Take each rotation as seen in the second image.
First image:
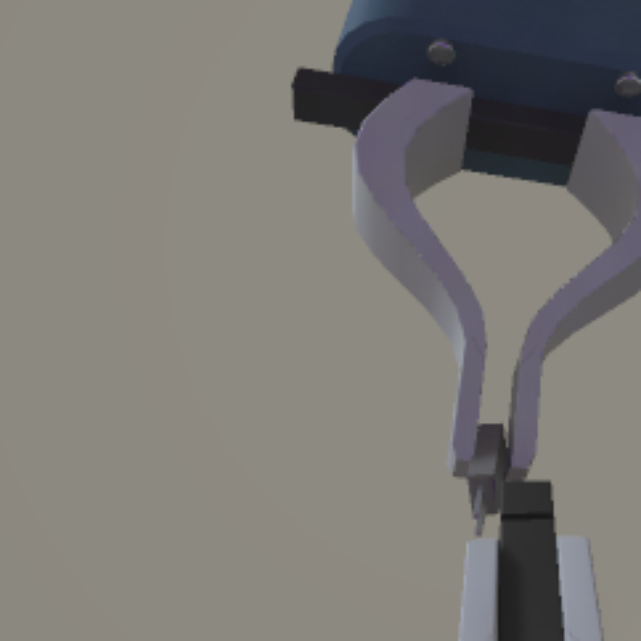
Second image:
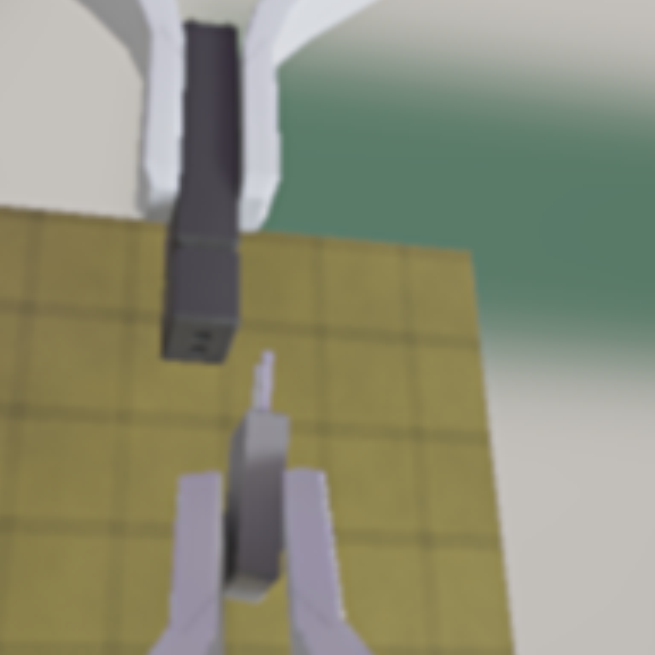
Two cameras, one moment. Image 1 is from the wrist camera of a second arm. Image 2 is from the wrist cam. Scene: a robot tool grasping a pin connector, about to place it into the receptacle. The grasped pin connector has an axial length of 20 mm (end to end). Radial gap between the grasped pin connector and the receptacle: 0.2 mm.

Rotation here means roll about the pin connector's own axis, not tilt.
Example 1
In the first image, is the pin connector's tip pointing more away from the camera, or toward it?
toward

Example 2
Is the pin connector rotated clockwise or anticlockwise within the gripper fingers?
clockwise

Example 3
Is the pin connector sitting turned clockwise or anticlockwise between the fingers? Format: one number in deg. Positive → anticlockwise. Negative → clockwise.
-16
